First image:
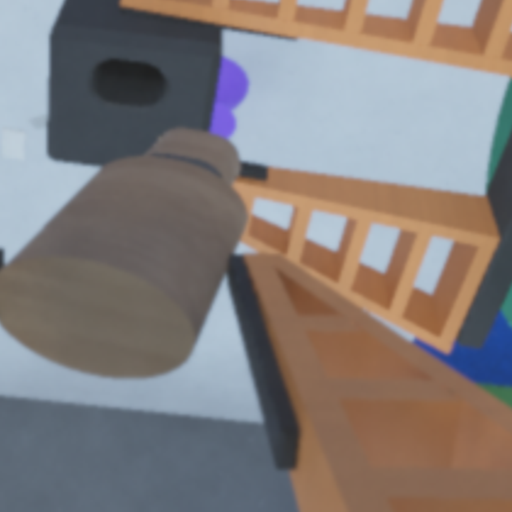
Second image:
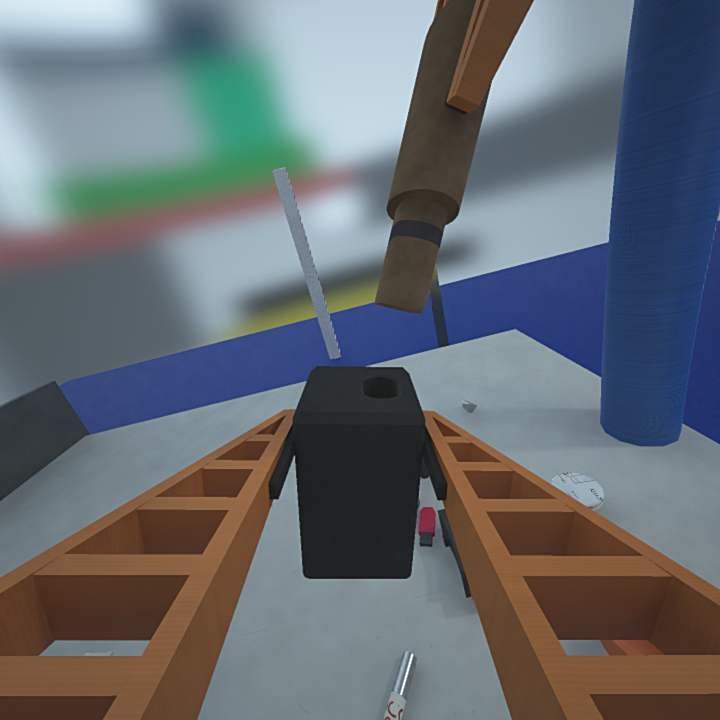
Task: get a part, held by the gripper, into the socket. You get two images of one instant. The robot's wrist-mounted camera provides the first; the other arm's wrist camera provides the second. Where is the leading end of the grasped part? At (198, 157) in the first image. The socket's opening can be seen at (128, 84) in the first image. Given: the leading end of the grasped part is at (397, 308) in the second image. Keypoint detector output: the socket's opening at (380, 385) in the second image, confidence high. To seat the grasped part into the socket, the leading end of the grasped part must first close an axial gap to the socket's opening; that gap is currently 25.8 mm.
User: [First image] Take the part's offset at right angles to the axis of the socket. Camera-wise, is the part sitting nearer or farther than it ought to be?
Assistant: nearer
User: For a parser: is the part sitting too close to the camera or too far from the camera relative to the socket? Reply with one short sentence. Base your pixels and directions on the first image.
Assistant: It is too close to the camera.
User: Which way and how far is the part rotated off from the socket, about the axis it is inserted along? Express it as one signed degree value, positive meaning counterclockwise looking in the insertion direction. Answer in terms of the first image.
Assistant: +4°
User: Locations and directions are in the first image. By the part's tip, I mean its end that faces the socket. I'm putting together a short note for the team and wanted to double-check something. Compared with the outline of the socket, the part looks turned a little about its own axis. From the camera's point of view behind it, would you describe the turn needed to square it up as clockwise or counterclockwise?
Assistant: Clockwise
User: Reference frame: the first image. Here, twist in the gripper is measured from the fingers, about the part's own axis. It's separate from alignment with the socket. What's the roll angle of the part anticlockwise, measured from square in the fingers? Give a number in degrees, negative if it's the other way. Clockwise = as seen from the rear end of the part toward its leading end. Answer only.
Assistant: -2
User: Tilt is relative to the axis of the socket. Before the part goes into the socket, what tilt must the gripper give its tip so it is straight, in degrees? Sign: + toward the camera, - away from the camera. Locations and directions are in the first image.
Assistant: +12°
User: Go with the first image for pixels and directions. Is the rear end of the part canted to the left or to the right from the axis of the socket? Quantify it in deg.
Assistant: 13 degrees left
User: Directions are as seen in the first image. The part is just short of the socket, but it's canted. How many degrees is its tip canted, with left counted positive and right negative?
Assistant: -13°
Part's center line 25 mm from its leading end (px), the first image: (158, 214)
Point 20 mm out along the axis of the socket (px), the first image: (117, 138)
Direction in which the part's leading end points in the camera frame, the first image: [0.30, -0.32, 0.90]
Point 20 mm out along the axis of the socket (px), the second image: (383, 318)
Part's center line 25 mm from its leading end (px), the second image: (425, 193)
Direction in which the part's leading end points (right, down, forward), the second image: [-0.22, 0.97, 0.11]
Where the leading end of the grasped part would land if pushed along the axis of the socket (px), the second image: (392, 410)
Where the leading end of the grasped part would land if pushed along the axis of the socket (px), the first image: (202, 84)
